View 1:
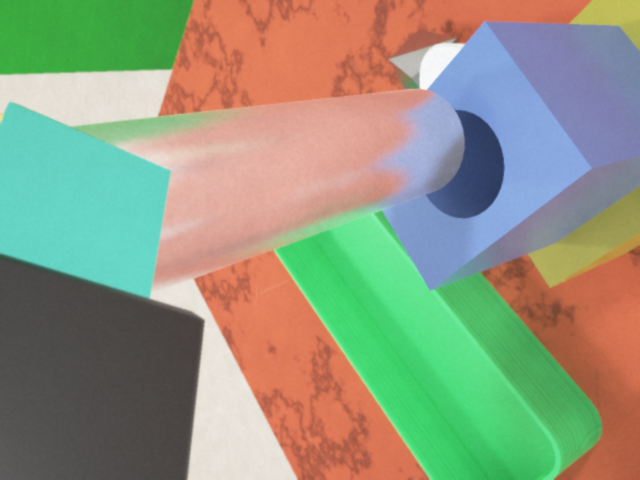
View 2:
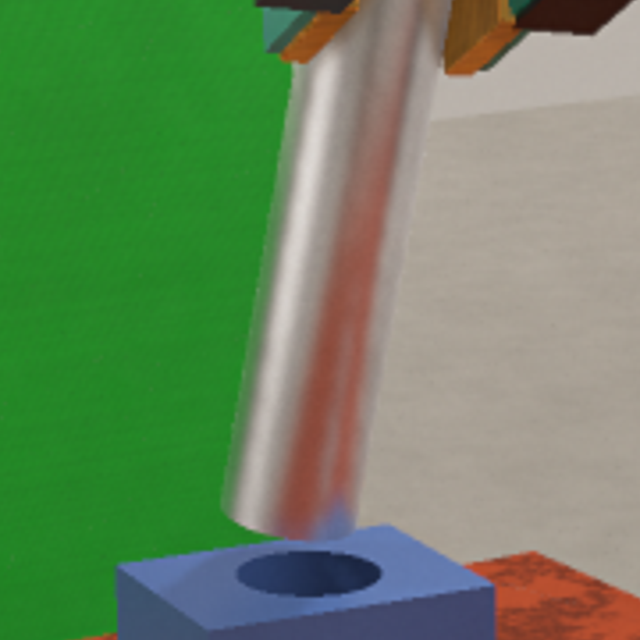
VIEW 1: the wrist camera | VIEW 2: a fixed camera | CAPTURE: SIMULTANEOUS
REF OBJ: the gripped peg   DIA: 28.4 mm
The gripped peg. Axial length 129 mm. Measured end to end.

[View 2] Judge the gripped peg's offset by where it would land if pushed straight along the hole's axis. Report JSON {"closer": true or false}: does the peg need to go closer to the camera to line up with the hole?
{"closer": true}

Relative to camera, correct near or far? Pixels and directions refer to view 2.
Near

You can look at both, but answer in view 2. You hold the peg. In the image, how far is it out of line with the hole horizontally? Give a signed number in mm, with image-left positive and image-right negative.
+4 mm

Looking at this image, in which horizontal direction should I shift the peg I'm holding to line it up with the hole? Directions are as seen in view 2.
To the right.

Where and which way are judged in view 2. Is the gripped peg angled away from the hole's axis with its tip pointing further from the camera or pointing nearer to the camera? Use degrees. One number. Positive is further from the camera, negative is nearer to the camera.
3

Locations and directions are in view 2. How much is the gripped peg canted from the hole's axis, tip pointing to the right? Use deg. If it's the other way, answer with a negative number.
-10

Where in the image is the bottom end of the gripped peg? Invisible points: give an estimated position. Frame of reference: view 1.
[416, 142]

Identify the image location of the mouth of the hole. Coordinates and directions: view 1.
[457, 165]

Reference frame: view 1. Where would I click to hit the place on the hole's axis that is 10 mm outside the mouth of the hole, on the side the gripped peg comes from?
[434, 169]

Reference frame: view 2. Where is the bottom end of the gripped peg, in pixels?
[288, 514]

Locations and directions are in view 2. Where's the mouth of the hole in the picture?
[308, 573]

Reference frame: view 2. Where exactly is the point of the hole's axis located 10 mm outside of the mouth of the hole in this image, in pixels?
[308, 526]

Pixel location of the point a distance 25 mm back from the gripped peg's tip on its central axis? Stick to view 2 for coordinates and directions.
[308, 401]

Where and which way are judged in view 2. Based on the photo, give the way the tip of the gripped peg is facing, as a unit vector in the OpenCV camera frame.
[-0.14, 0.95, 0.27]

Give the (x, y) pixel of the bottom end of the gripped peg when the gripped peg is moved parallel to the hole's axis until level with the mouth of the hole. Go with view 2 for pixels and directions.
[288, 560]

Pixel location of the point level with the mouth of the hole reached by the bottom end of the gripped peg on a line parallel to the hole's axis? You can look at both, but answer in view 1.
[440, 138]
